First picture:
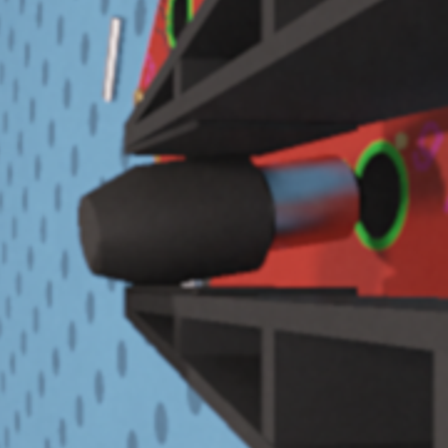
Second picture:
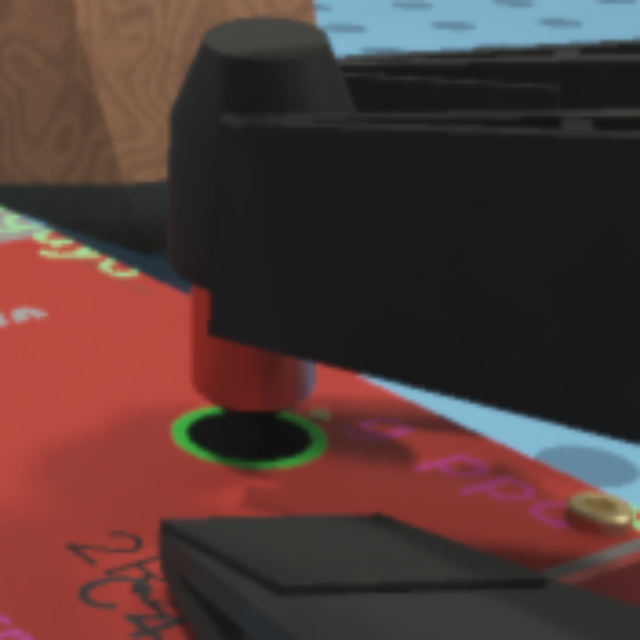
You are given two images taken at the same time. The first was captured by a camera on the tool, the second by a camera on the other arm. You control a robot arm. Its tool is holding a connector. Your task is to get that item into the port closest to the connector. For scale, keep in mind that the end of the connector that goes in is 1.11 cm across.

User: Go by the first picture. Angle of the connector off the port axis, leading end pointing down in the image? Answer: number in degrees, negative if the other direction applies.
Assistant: -9
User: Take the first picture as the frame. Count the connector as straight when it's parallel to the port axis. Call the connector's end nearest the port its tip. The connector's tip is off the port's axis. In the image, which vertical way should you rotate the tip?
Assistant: Down
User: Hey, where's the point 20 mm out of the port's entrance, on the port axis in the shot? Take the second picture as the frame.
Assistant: [261, 226]
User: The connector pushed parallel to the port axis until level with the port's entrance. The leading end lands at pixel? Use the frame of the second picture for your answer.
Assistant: [249, 436]
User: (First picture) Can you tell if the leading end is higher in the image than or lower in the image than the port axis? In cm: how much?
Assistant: 0.00 cm
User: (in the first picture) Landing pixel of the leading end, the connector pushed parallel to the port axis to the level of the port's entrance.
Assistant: [378, 195]
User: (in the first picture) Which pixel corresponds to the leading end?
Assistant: [348, 195]
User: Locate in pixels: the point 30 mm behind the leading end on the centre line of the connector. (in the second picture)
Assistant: [263, 85]
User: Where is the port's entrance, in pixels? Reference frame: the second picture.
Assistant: [248, 436]
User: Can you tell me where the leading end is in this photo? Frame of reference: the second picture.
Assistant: [251, 394]
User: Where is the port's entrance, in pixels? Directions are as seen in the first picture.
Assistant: [378, 195]
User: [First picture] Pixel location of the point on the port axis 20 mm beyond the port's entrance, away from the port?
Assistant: [228, 194]
